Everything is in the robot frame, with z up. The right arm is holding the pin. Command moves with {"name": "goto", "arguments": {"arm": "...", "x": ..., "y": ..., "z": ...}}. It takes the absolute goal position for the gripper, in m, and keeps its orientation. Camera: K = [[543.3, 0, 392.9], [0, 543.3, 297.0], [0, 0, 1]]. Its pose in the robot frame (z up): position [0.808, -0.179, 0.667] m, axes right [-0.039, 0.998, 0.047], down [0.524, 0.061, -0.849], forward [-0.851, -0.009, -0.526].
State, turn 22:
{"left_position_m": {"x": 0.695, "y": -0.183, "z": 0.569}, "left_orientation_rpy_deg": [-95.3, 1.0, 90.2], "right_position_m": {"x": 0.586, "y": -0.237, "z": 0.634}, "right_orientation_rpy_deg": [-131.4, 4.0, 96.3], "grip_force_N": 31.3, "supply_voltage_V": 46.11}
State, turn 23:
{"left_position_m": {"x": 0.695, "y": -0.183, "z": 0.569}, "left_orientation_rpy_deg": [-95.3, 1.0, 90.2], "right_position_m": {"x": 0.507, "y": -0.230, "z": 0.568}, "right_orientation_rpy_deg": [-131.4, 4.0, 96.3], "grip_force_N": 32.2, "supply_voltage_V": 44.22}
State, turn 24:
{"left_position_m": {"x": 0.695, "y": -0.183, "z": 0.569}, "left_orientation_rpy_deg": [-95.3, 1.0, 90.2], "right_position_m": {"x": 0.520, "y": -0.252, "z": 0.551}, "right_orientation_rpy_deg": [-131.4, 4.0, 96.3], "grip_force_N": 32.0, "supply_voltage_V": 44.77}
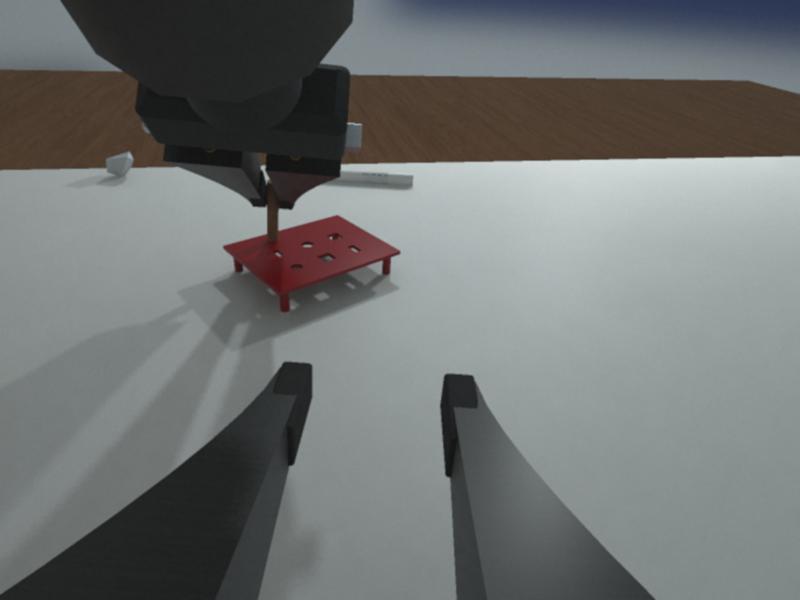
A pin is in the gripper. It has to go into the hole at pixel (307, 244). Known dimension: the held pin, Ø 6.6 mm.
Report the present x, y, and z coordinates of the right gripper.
{"x": 0.520, "y": -0.252, "z": 0.551}
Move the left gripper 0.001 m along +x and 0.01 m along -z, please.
{"name": "goto", "arguments": {"arm": "left", "x": 0.696, "y": -0.183, "z": 0.559}}
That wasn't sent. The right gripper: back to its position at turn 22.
{"name": "goto", "arguments": {"arm": "right", "x": 0.586, "y": -0.237, "z": 0.634}}
